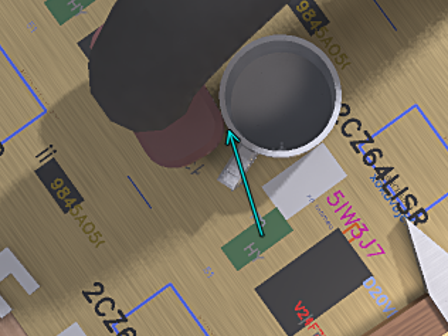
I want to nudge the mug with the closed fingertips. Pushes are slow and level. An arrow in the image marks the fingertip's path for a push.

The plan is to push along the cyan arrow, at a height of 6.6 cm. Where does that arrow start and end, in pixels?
From [261, 235] to [229, 131]

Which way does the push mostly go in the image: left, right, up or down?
up

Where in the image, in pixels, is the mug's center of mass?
[276, 107]

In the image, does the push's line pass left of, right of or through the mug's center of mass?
Left of it

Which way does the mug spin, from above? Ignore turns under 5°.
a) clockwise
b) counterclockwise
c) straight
a
